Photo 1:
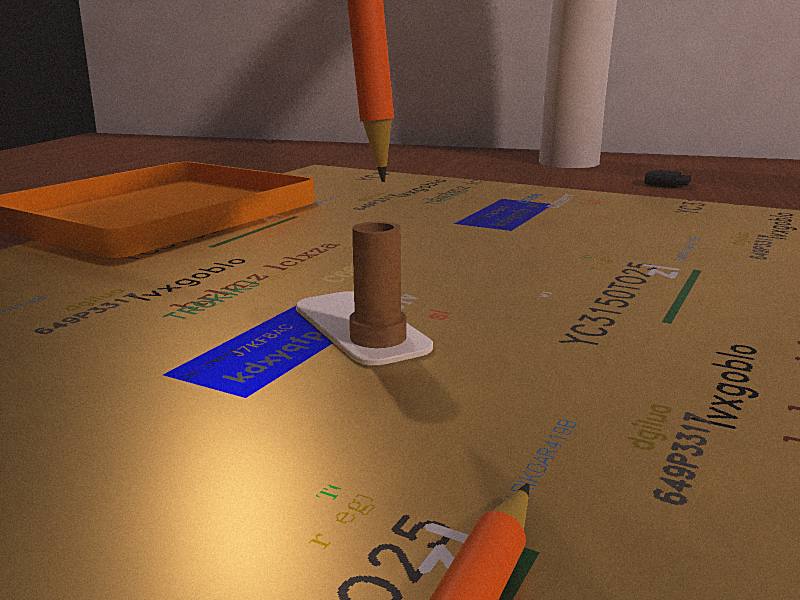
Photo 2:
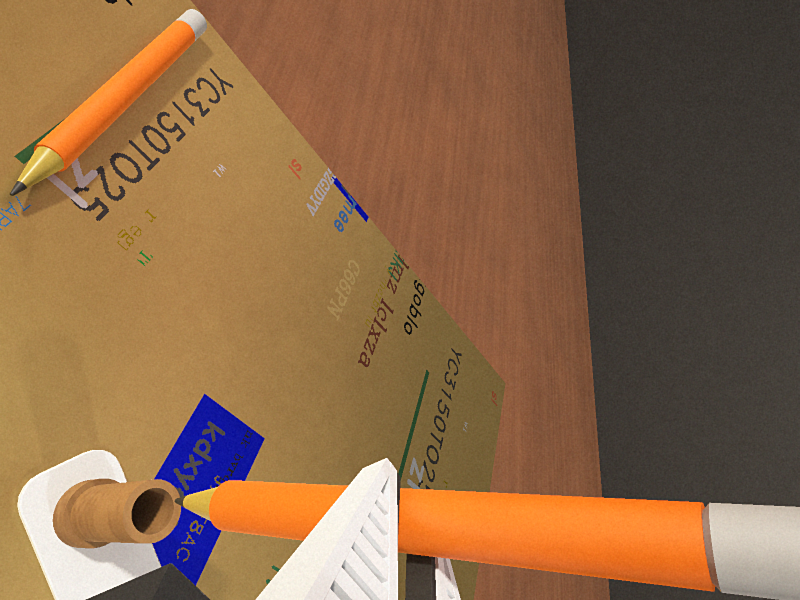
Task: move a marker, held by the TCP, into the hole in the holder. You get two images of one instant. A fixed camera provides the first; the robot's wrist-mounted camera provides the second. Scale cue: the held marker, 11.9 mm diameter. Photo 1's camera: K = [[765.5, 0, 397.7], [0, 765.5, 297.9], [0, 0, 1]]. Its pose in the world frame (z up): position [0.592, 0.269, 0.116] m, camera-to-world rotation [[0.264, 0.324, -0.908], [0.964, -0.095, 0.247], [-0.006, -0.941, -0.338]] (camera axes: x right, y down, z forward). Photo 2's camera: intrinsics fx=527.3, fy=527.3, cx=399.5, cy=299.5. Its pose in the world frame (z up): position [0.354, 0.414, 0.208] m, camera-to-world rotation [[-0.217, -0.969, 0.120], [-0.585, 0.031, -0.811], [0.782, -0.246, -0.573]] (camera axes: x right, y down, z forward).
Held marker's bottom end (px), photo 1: (383, 181)
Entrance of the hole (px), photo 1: (376, 227)
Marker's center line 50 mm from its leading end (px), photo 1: (368, 33)
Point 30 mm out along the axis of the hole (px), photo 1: (375, 144)
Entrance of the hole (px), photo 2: (153, 510)
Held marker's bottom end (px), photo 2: (176, 500)
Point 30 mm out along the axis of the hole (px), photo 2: (211, 508)
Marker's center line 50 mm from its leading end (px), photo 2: (312, 512)
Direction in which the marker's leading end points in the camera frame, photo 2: [-0.84, 0.15, 0.53]
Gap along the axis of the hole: 17 mm
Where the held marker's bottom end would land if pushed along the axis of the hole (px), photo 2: (144, 502)
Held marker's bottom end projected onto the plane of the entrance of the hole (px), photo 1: (383, 228)
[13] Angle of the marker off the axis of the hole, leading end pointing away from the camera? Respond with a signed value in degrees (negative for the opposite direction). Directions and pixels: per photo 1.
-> -5
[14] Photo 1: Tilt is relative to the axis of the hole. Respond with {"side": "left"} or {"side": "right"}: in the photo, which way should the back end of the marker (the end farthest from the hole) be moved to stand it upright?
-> {"side": "right"}
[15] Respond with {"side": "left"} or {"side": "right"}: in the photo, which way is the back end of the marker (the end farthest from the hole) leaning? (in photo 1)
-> {"side": "left"}
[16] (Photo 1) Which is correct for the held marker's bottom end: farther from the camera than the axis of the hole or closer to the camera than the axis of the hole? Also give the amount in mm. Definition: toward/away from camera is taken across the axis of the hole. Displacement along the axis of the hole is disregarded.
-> Closer, 3 mm
